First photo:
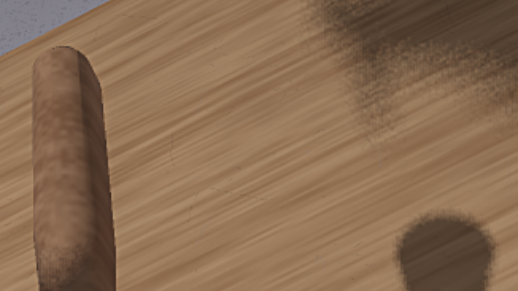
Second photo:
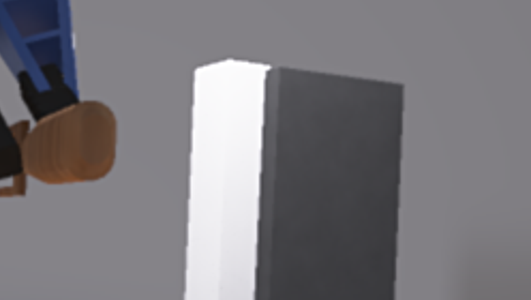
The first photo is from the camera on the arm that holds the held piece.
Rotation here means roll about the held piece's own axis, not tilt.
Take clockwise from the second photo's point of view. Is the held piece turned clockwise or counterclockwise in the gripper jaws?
Clockwise
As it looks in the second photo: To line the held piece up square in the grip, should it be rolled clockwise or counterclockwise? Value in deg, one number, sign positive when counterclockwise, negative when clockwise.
19
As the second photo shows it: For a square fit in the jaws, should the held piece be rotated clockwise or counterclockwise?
Counterclockwise
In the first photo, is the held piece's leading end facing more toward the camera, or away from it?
Away
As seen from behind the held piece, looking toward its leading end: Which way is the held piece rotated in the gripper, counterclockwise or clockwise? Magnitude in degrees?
19° counterclockwise
